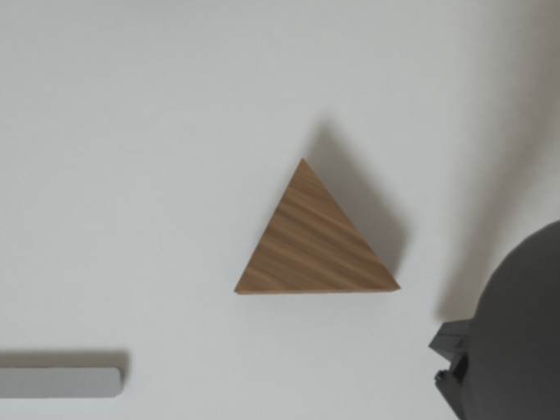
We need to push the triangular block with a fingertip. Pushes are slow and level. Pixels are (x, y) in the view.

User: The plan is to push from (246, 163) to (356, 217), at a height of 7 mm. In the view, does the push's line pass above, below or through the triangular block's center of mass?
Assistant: Above it

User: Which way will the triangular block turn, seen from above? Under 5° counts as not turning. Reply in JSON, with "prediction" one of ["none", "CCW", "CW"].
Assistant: {"prediction": "CW"}
